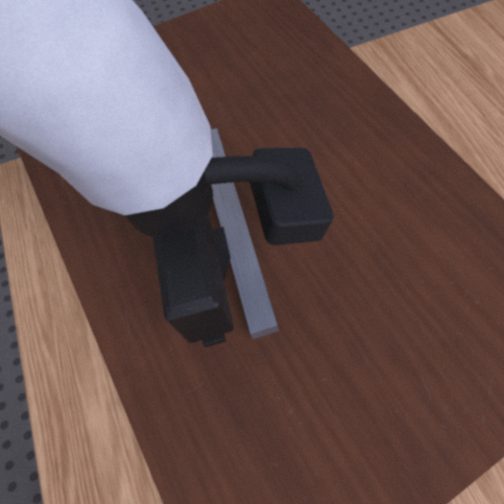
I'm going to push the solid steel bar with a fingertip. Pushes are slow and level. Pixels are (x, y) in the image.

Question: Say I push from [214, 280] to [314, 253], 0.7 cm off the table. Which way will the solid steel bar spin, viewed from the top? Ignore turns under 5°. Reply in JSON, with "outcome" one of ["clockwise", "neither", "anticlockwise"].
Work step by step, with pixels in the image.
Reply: In the image, it goes mostly right.
The center of mass is at [232, 222].
The push's line passes below the center of mass.
Pushing right, below the center of mass, turns it counterclockwise.
Answer: {"outcome": "anticlockwise"}
